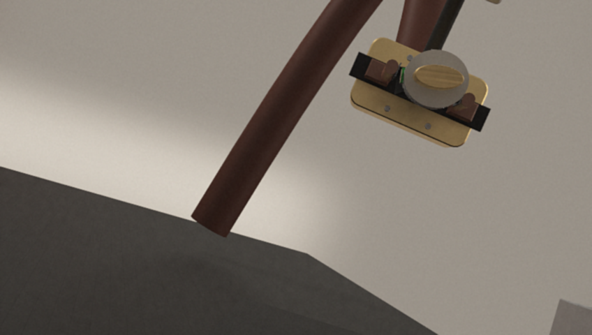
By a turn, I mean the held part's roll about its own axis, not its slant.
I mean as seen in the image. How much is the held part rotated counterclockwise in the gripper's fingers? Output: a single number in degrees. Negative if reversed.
16

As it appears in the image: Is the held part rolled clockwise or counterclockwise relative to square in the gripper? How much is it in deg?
counterclockwise, 16°
